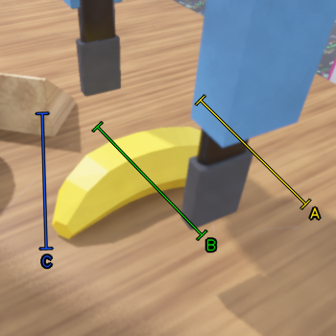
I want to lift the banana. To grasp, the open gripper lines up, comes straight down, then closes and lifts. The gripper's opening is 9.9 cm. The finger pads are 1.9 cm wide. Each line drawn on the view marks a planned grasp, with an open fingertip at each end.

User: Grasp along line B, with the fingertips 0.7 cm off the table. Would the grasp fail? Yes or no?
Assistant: No
